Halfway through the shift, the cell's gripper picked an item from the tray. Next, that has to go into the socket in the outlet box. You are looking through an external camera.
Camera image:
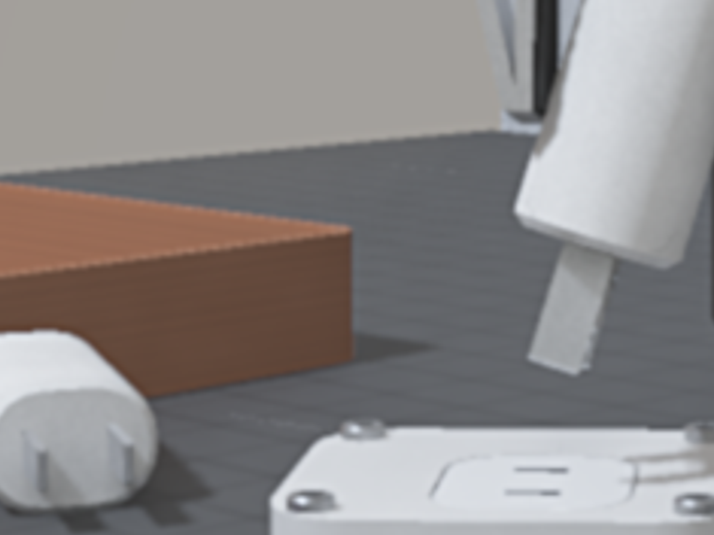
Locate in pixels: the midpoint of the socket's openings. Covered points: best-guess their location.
(536, 481)
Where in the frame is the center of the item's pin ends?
(558, 363)
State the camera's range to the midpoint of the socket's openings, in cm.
34.1 cm
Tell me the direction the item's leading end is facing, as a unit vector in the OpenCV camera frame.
[-0.30, 0.95, 0.01]
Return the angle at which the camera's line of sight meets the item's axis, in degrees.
85 degrees
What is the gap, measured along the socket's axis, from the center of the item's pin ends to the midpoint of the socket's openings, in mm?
14.6 mm
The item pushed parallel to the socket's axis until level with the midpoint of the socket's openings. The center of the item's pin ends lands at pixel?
(559, 481)
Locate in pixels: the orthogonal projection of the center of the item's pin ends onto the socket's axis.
(536, 364)
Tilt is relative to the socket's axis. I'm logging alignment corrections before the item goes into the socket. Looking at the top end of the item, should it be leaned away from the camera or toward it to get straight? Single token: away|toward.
toward
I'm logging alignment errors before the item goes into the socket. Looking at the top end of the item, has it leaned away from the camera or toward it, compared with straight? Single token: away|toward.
away
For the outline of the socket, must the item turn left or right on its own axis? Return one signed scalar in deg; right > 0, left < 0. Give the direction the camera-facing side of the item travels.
2
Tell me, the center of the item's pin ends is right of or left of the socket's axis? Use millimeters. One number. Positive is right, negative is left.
2.7
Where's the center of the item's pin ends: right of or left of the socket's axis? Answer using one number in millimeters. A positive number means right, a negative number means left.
2.7
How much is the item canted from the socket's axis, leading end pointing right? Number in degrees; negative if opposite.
-18
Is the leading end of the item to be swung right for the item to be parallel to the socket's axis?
Yes
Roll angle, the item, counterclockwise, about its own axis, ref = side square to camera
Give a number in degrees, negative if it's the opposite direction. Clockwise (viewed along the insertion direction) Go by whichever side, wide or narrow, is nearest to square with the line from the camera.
-4
